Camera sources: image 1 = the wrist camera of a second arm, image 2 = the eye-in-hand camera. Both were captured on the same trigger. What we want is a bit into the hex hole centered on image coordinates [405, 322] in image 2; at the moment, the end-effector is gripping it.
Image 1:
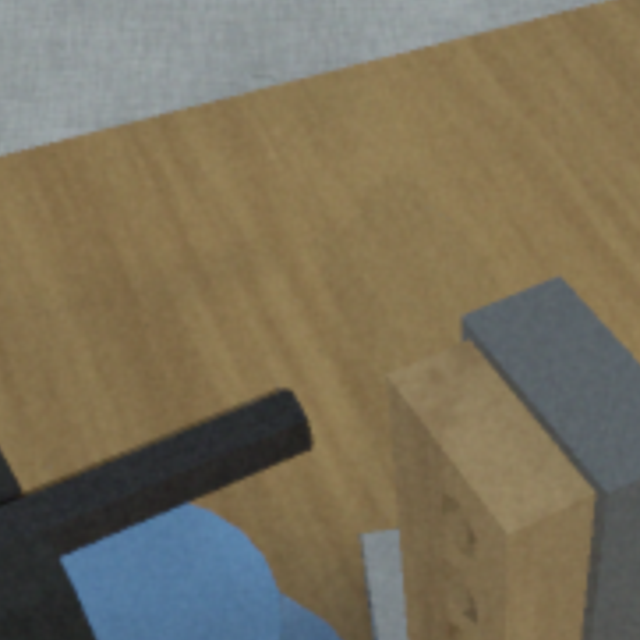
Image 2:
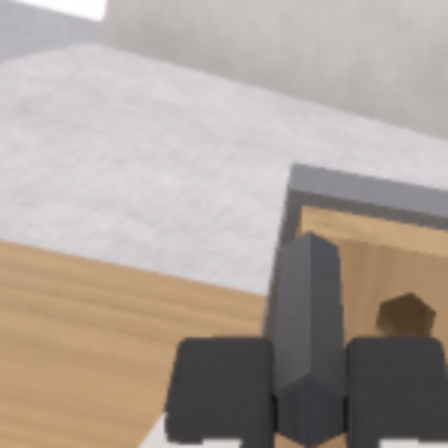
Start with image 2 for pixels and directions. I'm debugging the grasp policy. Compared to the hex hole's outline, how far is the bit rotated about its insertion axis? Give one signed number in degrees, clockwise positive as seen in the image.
-10.6°
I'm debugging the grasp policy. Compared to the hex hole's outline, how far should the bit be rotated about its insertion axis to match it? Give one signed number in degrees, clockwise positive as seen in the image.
10.6°
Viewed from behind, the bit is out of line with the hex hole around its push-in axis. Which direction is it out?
Counterclockwise
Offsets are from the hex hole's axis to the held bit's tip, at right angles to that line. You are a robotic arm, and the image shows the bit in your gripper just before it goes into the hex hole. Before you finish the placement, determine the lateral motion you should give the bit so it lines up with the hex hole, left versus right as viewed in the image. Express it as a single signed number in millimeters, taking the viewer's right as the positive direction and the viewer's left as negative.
+11.4 mm
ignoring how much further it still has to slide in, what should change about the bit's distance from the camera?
make it farther
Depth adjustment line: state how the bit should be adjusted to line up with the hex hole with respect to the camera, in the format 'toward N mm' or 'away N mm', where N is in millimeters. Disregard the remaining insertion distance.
away 14.4 mm
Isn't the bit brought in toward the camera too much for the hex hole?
Yes
